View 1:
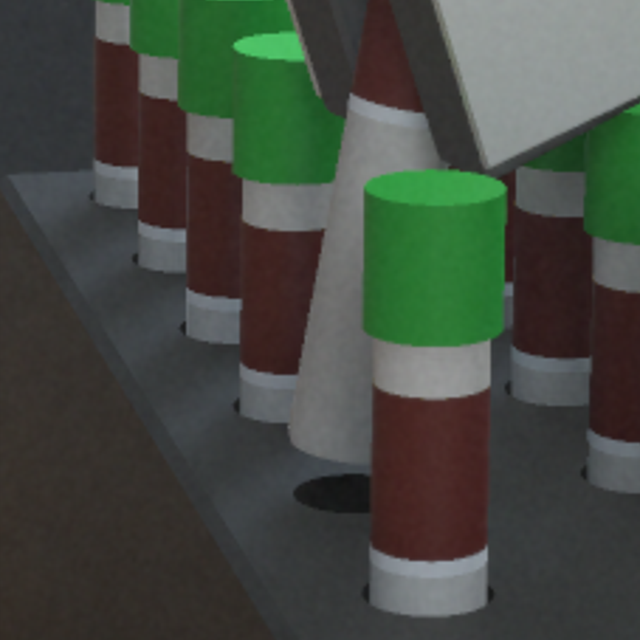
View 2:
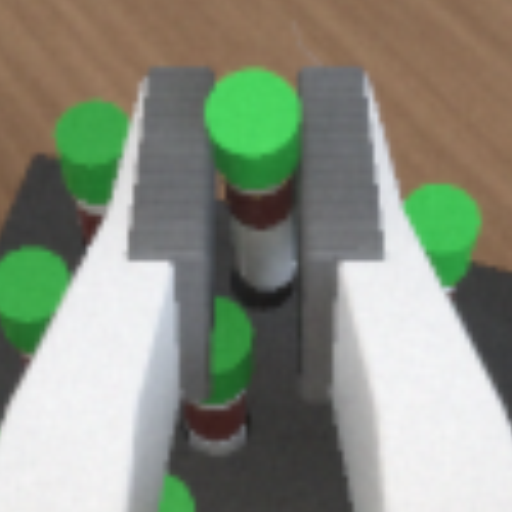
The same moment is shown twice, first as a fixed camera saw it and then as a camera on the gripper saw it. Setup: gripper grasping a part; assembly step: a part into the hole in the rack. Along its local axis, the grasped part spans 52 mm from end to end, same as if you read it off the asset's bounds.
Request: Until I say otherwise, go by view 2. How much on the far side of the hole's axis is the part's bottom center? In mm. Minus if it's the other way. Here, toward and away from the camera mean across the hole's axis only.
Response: 1.1
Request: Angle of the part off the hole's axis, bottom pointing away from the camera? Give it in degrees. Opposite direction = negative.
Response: 10
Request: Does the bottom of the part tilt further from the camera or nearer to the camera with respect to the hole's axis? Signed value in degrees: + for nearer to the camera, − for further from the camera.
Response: -10
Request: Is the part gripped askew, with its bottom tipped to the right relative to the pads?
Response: yes
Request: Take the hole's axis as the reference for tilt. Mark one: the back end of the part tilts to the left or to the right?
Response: left
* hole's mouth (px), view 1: x=355, y=493
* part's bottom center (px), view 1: x=339, y=448
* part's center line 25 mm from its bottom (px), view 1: x=401, y=122
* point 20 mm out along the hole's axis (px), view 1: x=359, y=232
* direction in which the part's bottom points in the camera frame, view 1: [-0.19, 0.97, 0.12]
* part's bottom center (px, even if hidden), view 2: x=267, y=263
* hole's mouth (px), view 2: x=262, y=281
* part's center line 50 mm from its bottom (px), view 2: x=253, y=119
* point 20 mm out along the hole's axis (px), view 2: x=262, y=211
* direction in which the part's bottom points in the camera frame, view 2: [0.04, 0.44, 0.90]
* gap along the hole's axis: 3.4 mm
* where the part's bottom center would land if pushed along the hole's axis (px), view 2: x=266, y=275
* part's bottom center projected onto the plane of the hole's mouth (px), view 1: x=338, y=493
